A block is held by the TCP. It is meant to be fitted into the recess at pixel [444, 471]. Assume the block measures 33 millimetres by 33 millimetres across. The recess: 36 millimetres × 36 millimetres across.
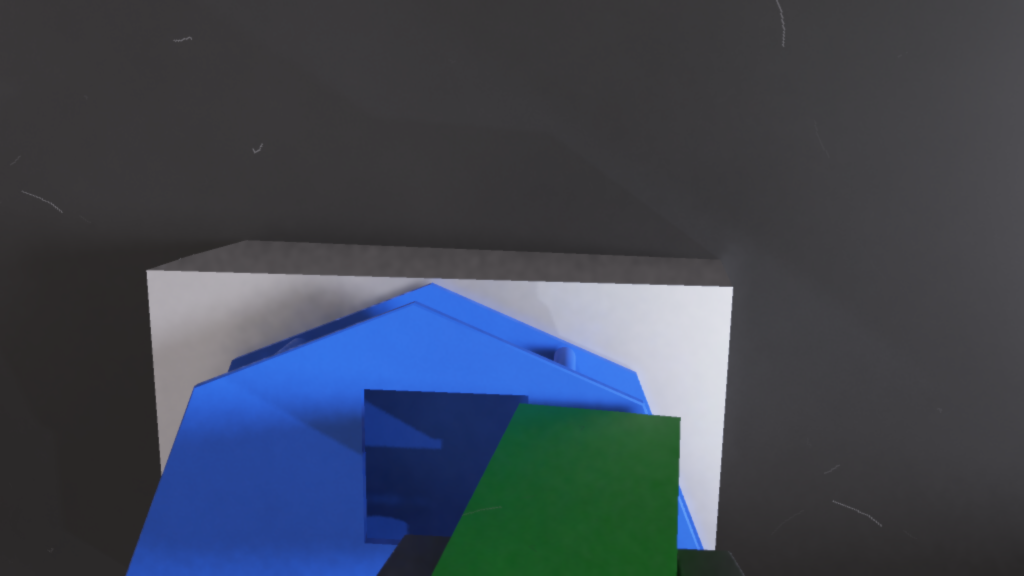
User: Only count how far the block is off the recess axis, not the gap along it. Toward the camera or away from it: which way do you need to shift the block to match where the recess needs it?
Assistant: Away
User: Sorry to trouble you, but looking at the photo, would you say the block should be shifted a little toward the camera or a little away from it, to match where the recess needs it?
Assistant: away
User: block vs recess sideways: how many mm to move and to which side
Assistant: 32.4 mm, left
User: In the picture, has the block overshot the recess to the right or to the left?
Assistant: It has overshot to the right.
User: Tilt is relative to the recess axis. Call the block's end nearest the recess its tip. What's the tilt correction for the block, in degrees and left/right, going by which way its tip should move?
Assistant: 7° left
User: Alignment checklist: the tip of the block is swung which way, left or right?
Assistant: right
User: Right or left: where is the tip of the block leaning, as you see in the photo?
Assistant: right
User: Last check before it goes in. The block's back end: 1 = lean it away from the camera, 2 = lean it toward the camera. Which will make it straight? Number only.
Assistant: 2
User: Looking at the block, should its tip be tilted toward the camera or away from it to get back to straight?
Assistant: away
